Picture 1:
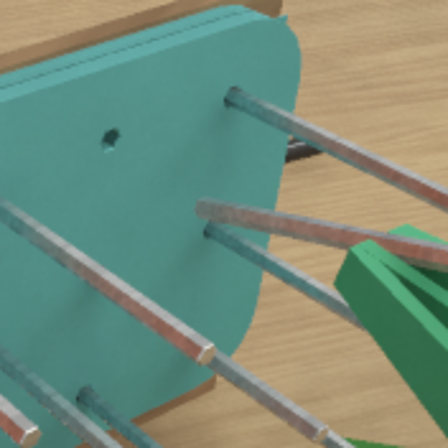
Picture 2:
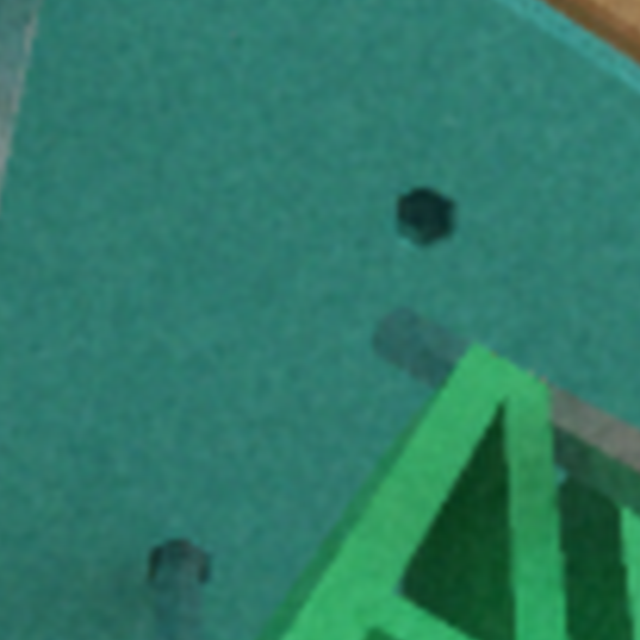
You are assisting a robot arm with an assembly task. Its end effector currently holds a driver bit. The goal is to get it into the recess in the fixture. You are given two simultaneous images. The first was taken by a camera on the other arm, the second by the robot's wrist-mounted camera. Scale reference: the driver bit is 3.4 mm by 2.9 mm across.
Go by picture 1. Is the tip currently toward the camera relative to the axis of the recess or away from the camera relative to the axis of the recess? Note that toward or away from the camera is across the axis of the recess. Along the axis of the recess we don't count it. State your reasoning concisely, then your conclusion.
Picture 1: tip at [201, 207], recess at [110, 140]
Picture 2: tip at [400, 336], recess at [423, 219]
Let g be the gap along the axis, d the offset away from picture 1's camera, and s the offset downward in picture 1
s ≈ 1.9 mm
In picture 1 it looks 16.8 mm out along the axis: 0.78 g + 0.63 d = 16.8
In picture 2 it looks 5.9 mm out along the axis: 0.35 g + 0.93 d + 0.13 s = 5.9
Solving: g = 23.9 mm, d = -2.9 mm
Answer: Toward
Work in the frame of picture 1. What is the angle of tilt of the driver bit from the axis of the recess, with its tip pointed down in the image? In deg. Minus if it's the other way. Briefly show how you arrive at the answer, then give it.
Tip at [201, 207]
30 mm back along its center line: [373, 243]
If it were straight, that would be at [366, 305]
The difference has a component of 56.6 px up in the image
At about 7.73 px/mm, that's 56.6 / 7.73 = 7.3 mm
Its rear end leans asin(7.3 / 30) = 14° that way, so its tip points down in the image
Answer: 14
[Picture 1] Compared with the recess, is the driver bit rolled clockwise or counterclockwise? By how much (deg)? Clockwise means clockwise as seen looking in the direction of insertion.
Unclear from this view: somewhere between 4 degrees clockwise and 25 degrees counterclockwise. A closer look or another angle would help.
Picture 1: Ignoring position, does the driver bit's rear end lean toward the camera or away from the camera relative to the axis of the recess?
Toward
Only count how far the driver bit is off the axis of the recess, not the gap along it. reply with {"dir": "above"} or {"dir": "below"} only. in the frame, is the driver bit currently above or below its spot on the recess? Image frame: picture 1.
{"dir": "below"}
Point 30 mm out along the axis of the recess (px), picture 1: [247, 219]
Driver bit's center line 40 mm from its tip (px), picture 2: [628, 467]
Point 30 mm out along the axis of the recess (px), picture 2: [460, 419]
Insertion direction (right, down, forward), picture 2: [-0.11, -0.38, 0.92]
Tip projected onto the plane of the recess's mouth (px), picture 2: [377, 184]
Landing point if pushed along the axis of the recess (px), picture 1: [94, 144]
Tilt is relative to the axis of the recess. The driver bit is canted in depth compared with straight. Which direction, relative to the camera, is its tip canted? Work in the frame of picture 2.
Away from the camera
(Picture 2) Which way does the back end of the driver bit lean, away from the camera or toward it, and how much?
Toward the camera, 13 degrees.
